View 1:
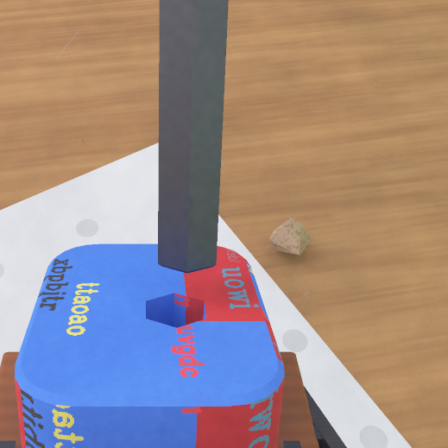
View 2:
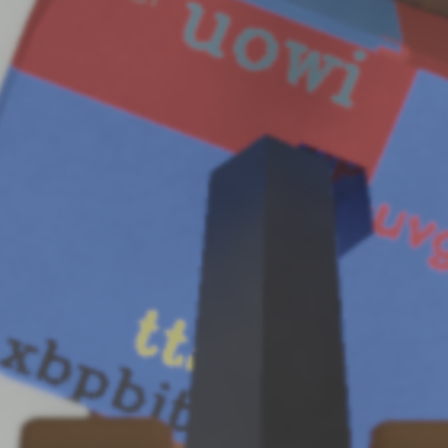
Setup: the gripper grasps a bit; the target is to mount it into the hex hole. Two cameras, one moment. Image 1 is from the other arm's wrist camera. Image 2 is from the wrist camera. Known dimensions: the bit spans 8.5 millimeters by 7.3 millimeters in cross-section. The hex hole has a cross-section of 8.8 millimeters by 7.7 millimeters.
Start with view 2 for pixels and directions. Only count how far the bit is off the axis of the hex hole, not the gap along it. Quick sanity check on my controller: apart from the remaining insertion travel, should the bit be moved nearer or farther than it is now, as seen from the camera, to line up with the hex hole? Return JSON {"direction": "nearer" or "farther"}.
{"direction": "farther"}
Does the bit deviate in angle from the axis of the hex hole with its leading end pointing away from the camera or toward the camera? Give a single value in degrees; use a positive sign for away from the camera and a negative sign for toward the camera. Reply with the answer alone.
0.0
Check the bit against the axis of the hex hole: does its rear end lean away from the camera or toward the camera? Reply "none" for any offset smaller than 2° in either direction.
none
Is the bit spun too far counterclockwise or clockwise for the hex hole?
Clockwise
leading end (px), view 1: [186, 260]
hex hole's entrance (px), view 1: [175, 309]
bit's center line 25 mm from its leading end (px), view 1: [191, 62]
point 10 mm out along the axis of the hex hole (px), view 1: [176, 238]
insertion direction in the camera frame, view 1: [0.00, 0.92, 0.40]
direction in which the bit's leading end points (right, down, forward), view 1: [0.00, 0.92, 0.40]
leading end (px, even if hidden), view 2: [273, 196]
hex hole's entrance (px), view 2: [311, 207]
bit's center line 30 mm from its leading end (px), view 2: [271, 391]
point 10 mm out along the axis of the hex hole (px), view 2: [313, 261]
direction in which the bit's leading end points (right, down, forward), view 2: [0.01, -0.22, 0.97]
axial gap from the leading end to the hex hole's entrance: 5.4 mm
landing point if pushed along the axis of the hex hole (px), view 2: [273, 169]
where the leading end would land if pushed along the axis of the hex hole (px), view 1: [185, 297]
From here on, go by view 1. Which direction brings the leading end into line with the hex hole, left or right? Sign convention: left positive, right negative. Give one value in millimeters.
1.3
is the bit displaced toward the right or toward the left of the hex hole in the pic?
toward the right
